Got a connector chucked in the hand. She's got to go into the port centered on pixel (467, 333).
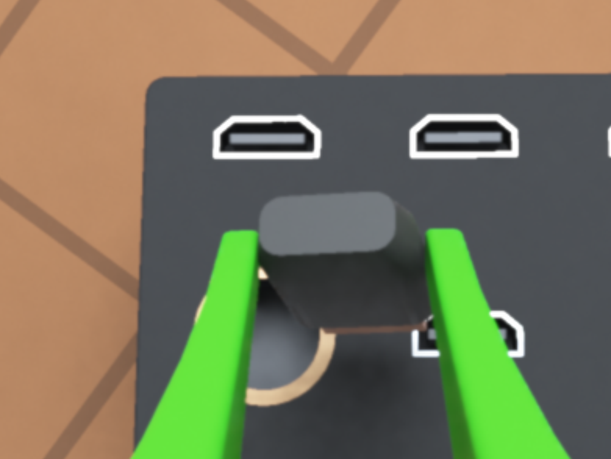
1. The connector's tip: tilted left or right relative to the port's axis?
right
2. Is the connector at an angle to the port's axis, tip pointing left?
no
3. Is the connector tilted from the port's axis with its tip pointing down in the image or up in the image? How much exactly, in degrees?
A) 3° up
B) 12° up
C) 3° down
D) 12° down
D
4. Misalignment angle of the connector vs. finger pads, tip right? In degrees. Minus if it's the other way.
10
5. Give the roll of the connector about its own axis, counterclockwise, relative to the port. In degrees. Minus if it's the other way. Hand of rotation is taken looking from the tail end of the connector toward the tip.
0
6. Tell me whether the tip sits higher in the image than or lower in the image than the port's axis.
higher
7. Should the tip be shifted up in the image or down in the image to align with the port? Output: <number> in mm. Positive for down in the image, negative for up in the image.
1.3
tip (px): (375, 317)
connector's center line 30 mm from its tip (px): (335, 239)
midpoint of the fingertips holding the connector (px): (342, 250)
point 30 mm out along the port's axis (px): (484, 310)
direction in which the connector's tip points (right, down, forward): [0.20, 0.40, 0.89]
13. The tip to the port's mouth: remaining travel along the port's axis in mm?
Hard to tell from nearly end-on: roughly 0 to 18 mm. A side view would settle it.
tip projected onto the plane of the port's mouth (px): (375, 325)
